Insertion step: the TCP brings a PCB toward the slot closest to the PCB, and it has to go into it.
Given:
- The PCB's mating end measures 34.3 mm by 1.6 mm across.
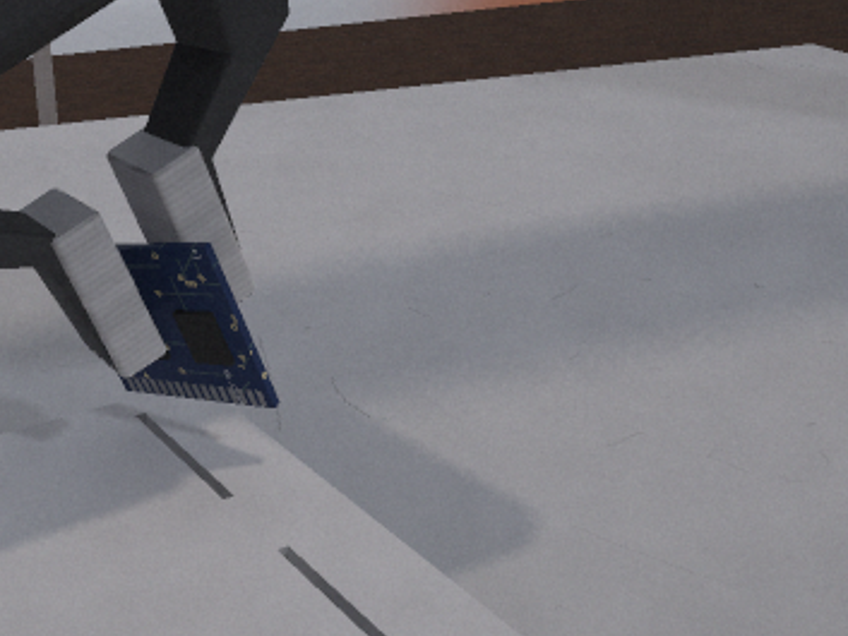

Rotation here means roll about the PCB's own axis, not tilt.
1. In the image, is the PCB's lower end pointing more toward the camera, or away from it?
Away
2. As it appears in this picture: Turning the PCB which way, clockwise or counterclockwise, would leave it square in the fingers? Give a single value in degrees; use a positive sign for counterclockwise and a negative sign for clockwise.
-26
